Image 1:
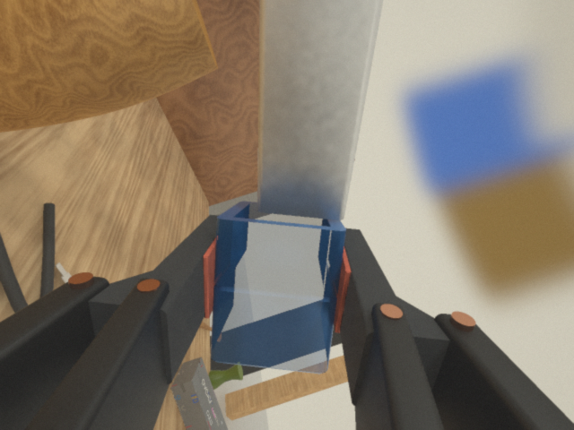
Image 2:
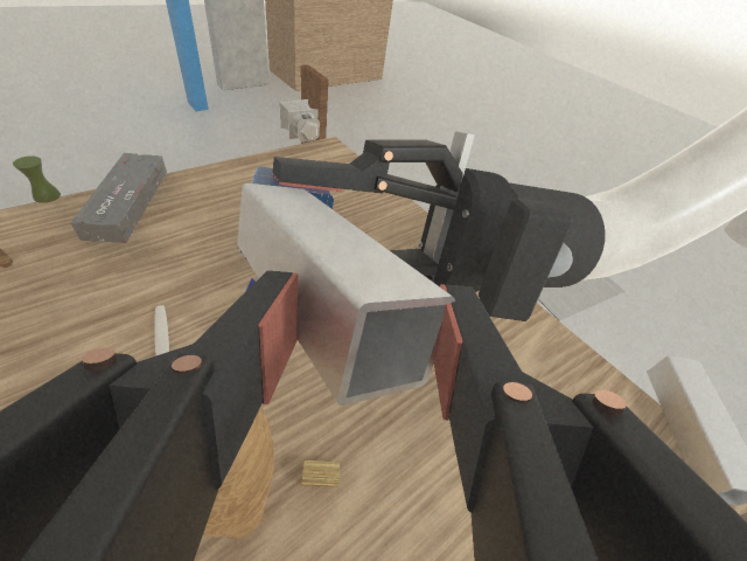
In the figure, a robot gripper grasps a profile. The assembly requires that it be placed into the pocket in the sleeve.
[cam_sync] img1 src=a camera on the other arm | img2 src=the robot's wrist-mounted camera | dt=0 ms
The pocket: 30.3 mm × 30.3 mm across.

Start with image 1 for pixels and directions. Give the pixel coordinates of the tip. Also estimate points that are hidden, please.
(302, 197)
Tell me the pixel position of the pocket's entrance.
(284, 213)
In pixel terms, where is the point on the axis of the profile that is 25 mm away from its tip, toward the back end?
(308, 131)
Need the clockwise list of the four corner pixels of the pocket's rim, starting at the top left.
(233, 217), (249, 203), (323, 210), (330, 226)
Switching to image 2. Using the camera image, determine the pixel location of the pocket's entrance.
(288, 228)
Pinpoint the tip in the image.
(272, 218)
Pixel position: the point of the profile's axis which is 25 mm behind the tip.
(291, 237)
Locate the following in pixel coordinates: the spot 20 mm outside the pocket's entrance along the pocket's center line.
(289, 242)
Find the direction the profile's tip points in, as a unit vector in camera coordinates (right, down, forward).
[-0.50, -0.44, 0.74]
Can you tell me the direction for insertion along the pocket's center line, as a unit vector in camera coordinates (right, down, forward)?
[-0.21, -0.43, 0.88]
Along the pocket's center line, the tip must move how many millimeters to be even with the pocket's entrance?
5 mm
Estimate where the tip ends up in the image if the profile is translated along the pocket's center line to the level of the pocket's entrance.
(273, 214)
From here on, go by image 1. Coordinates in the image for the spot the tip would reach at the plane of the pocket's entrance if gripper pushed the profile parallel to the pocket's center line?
(300, 211)
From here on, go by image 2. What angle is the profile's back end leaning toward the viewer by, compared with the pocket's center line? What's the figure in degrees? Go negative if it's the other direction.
-2
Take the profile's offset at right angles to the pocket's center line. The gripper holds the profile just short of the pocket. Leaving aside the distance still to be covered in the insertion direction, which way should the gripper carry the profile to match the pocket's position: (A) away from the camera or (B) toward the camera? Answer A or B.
A
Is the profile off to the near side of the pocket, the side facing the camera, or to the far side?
near
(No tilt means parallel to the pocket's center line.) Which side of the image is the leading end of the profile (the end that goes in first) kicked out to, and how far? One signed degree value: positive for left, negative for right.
19°
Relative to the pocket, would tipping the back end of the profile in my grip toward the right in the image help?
No
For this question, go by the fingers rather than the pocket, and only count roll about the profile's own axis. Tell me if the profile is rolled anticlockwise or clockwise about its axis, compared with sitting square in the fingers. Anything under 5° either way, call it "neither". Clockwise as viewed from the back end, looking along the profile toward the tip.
Clockwise
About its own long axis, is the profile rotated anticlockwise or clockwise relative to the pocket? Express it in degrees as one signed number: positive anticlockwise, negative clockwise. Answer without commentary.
-1
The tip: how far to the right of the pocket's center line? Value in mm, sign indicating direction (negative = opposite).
-8
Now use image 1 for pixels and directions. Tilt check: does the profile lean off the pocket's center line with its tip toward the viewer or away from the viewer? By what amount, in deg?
19° away
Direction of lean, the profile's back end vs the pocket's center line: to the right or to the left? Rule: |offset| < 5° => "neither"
neither
